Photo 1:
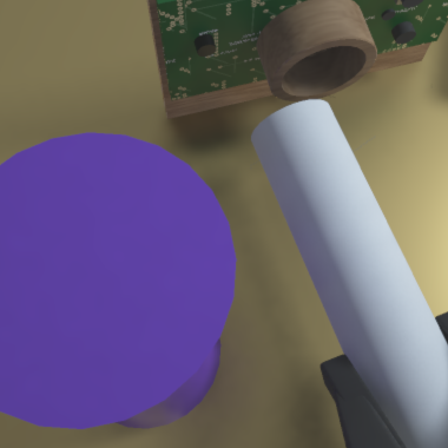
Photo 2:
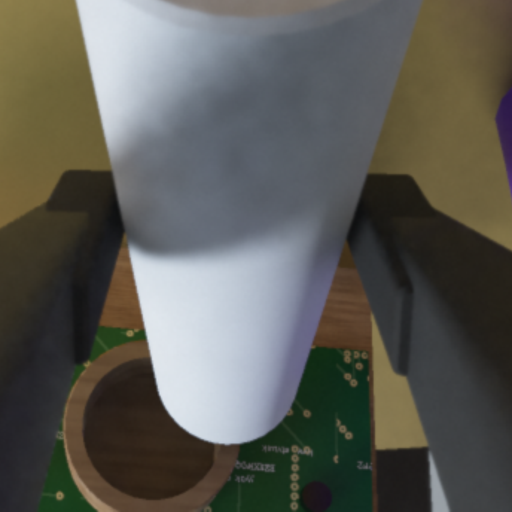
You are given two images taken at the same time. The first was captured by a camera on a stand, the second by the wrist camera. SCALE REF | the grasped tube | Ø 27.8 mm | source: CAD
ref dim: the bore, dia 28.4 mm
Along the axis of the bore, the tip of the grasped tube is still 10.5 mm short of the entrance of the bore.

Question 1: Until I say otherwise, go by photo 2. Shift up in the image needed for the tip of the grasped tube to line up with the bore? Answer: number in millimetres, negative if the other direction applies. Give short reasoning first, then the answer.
Tip at [226, 371], bore at [152, 426]
Gap along the axis ≈ 10.5 mm
Pushed straight in, it lands at [220, 384]
Its miss has a component of 42.0 px up in the image
Scale that way ≈ 4.95 px/mm
Offset = 42.0 / 4.95 = 8.5 mm
Answer: -8.5

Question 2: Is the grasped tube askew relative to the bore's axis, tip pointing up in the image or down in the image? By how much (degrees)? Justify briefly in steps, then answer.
Tip at [226, 371]
50 mm back along its center line: [230, 285]
If it were straight, that would be at [264, 287]
The difference has a component of 2.3 px up in the image
At about 6.36 px/mm, that's 2.3 / 6.36 = 0.4 mm
Its rear end leans asin(0.4 / 50) = 0° that way
Answer: 0°

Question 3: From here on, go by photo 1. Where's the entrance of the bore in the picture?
[323, 72]

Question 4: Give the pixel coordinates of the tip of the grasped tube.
[290, 123]

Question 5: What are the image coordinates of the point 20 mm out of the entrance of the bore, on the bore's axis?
[343, 126]

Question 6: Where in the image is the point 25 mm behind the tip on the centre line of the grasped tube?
[321, 190]

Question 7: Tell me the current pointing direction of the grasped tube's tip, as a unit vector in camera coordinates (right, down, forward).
[-0.36, -0.87, 0.35]

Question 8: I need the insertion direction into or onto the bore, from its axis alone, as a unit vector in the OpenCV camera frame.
[-0.26, -0.89, 0.36]

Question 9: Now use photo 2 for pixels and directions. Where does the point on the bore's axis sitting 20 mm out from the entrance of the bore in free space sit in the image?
[157, 404]

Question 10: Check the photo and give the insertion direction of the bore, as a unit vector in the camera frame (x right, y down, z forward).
[-0.01, 0.46, 0.89]

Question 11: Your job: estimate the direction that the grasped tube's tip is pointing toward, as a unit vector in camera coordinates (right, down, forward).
[0.09, 0.46, 0.88]

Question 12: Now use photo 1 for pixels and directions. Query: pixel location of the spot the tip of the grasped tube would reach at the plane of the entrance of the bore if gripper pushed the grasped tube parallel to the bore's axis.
[281, 96]

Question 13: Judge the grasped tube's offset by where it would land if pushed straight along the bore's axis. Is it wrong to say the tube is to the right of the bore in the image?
Yes

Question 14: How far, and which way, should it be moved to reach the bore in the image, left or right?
15.6 mm right

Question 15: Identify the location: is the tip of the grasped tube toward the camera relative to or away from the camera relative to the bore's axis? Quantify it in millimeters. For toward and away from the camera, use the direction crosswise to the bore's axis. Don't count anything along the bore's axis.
5.7 mm away

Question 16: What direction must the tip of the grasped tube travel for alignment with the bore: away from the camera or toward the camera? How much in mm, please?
5.7 mm toward
